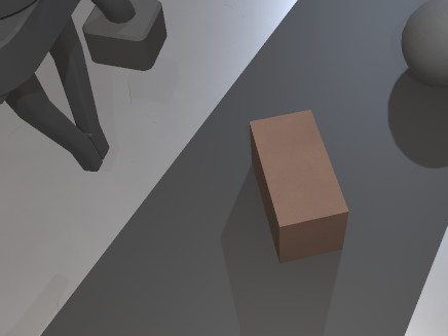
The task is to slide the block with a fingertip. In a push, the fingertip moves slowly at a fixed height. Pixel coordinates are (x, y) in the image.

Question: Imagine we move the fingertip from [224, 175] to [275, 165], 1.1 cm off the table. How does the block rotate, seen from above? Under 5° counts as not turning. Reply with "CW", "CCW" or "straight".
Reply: CW

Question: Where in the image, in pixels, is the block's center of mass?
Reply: [295, 184]

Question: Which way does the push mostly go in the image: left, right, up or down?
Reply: right
